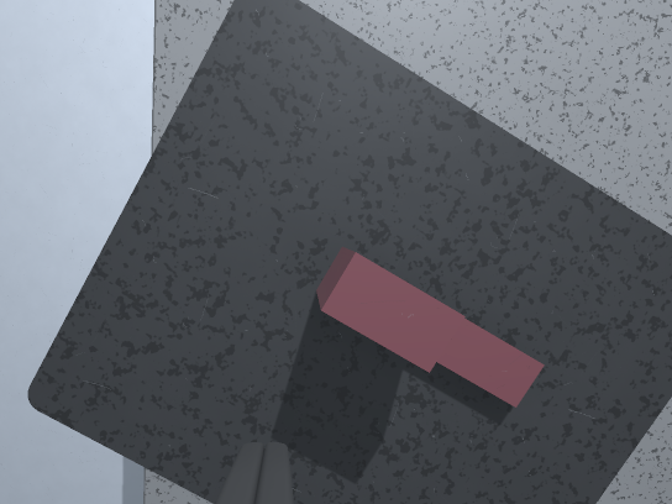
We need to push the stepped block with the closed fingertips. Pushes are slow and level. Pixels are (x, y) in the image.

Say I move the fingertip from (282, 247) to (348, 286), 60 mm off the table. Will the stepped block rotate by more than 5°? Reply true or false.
false
